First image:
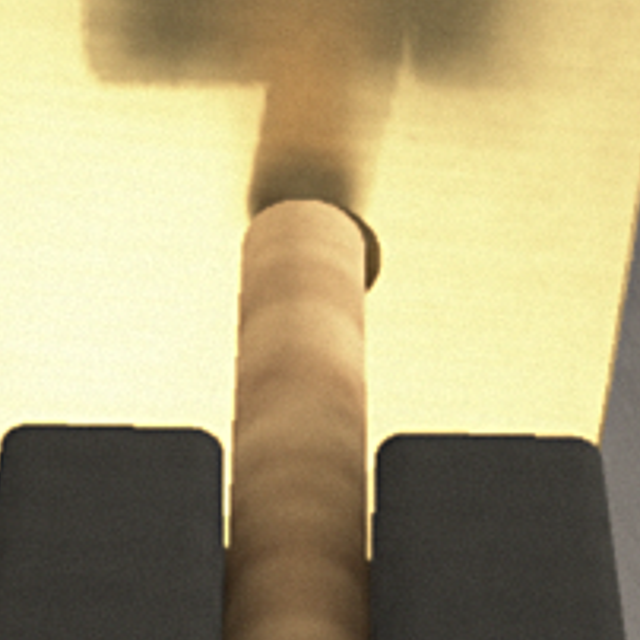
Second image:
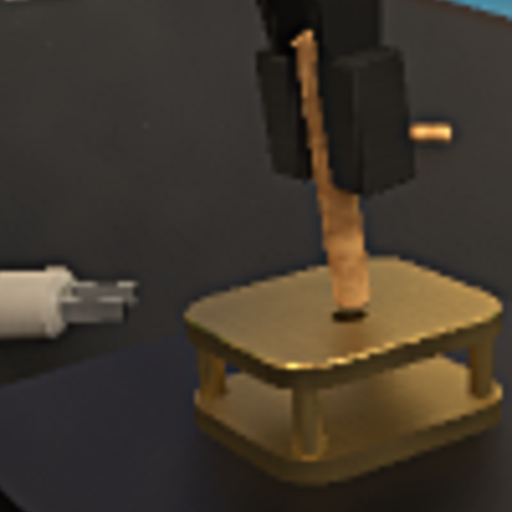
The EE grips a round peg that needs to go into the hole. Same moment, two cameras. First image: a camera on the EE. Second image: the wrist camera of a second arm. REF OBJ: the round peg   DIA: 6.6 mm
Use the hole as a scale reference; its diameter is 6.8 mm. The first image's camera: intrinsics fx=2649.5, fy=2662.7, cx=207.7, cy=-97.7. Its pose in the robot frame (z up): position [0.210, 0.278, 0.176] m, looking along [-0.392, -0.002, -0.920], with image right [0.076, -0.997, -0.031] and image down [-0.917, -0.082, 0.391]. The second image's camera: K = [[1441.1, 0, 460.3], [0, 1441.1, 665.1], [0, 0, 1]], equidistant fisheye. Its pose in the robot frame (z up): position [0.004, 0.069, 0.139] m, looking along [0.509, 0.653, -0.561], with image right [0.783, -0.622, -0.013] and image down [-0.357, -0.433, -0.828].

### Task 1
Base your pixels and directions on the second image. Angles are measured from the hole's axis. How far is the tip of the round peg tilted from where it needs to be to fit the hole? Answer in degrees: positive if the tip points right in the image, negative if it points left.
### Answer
+5°
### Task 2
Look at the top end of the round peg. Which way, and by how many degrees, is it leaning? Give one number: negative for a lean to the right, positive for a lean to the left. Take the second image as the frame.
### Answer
+5°
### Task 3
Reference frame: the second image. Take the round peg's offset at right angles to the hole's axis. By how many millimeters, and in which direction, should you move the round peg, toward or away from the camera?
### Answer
2.0 mm toward the camera
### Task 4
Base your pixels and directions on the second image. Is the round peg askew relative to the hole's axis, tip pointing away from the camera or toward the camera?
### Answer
away
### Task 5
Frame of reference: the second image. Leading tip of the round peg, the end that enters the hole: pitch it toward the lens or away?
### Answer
Toward the lens
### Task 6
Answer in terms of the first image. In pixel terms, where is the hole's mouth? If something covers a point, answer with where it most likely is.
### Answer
(319, 258)
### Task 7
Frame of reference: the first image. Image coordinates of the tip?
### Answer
(302, 243)
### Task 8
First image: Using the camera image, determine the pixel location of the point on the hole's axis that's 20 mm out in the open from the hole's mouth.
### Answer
(323, 477)
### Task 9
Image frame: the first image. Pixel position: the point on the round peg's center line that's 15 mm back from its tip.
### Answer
(299, 430)
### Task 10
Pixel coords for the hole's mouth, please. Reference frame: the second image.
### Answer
(348, 315)
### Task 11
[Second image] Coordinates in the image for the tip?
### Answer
(353, 302)
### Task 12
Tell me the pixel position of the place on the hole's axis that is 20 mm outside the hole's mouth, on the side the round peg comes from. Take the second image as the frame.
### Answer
(343, 207)
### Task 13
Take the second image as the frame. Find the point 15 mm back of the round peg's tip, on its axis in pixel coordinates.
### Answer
(341, 223)
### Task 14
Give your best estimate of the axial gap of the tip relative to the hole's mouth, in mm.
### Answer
1.8 mm
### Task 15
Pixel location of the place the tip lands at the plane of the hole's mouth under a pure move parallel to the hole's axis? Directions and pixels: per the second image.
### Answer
(353, 311)
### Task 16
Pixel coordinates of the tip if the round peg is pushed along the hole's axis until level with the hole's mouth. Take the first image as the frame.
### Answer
(302, 226)
